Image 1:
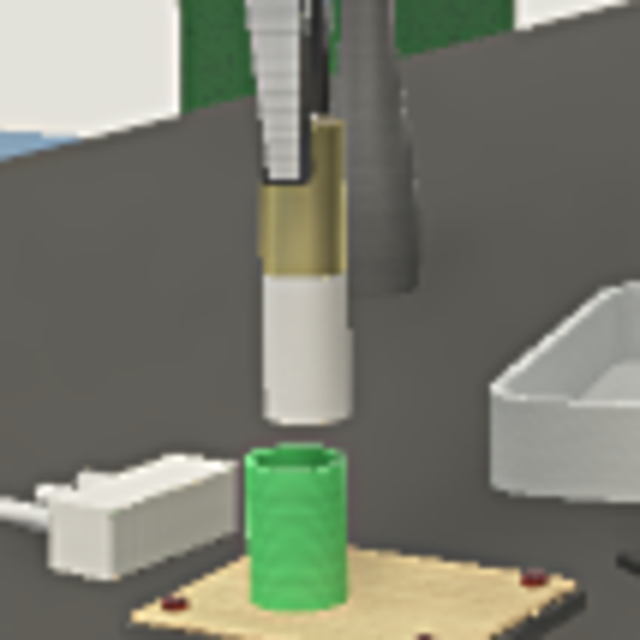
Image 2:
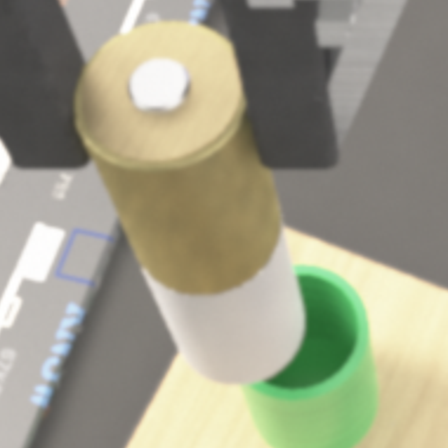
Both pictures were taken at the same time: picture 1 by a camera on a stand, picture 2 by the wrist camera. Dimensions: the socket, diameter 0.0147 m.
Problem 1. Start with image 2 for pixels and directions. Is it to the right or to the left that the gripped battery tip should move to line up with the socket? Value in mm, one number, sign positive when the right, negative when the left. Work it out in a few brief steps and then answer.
Leading end at (240, 325), socket at (297, 330)
Gap along the axis ≈ 8.8 mm
Pushed straight in, it lands at (250, 354)
Its miss has a component of 51.6 px to the left
Scale that way ≈ 8.61 px/mm
Offset = 51.6 / 8.61 = 6.0 mm
Final answer: 6.0
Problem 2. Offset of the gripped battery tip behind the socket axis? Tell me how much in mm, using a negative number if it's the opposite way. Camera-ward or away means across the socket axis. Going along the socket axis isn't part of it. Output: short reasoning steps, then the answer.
Image 2: leading end at (240, 325), socket at (297, 330)
Image 1: leading end at (307, 415), socket at (295, 458)
Let g be the gap along the axis, d the offset away from image 2's camera, and s the offset to the right in image 2
s ≈ -6.0 mm
In image 2 it looks 2.1 mm out along the axis: 0.39 g + 0.92 d + 0.04 s = 2.1
In image 1 it looks 7.1 mm out along the axis: 0.97 g - 0.05 d + 0.25 s = 7.1
Solving: g = 8.8 mm, d = -1.2 mm
Final answer: -1.2
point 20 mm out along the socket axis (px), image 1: (293, 342)
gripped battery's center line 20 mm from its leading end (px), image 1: (305, 298)
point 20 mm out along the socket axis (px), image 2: (279, 258)
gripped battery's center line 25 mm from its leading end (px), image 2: (207, 227)
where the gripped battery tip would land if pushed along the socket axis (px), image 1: (308, 467)
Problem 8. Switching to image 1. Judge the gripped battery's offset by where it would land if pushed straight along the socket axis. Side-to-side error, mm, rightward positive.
2.2 mm
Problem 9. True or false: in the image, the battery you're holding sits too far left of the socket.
False
